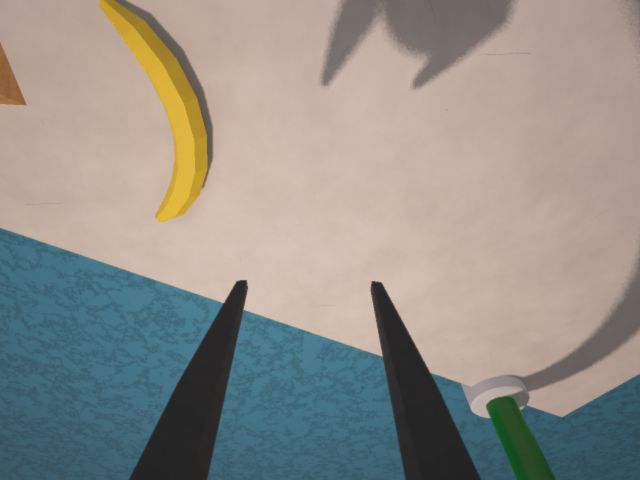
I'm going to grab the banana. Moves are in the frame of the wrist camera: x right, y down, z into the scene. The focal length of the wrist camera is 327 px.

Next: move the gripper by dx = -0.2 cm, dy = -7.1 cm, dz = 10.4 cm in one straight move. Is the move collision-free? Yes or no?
Yes
